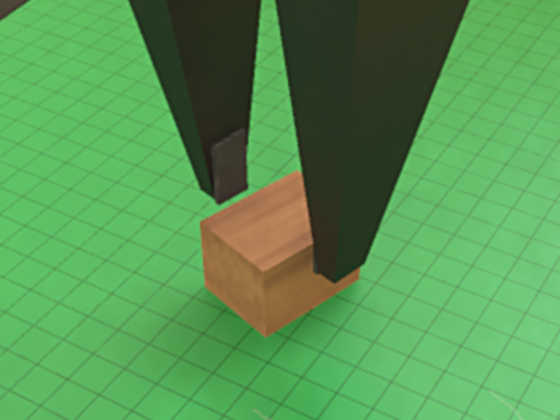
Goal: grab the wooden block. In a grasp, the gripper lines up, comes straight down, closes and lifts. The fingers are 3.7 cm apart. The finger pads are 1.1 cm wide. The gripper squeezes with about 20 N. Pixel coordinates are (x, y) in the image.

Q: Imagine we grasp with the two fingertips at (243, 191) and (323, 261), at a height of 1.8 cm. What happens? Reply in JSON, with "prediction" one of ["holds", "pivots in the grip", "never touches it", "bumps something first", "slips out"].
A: {"prediction": "holds"}
